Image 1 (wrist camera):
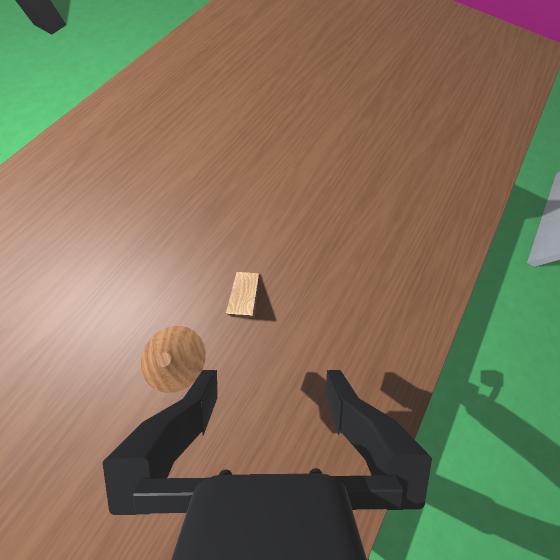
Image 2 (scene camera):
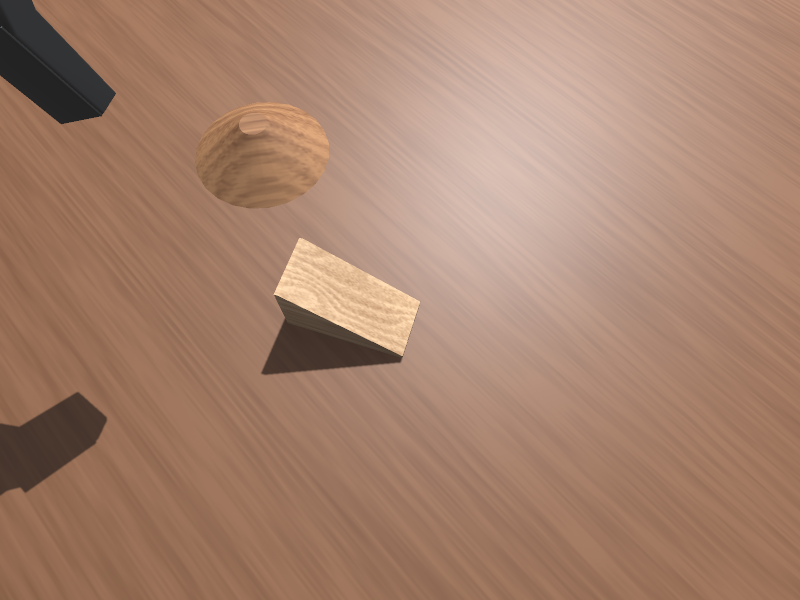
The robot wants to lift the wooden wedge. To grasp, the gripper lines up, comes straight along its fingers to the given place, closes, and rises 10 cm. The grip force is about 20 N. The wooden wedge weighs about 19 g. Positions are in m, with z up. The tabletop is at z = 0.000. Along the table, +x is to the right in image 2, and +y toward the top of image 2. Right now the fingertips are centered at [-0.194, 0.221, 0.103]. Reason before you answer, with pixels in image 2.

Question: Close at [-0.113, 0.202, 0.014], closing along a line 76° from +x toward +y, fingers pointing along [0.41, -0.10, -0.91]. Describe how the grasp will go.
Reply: Open fingertips: [297, 462] and [350, 294]
Their height above the table: 0.014 m
Way in: a finger hits the wooden wedge at [311, 250].
Answer: A finger hits the wooden wedge on the way in.
